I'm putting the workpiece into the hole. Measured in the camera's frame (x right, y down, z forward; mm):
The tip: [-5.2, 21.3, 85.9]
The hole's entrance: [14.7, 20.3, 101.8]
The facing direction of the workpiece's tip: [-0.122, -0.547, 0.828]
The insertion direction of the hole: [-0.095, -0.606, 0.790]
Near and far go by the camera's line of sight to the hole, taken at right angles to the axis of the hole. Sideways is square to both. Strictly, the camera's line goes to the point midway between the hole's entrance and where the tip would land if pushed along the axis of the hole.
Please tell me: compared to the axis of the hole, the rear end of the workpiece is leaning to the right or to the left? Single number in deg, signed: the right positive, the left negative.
2

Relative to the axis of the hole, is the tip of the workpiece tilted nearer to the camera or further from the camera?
Further

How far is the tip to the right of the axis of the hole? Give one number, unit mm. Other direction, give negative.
-19.6

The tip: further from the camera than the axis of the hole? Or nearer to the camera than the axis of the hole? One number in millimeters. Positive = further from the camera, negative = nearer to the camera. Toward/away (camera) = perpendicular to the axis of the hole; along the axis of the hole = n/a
-11.7
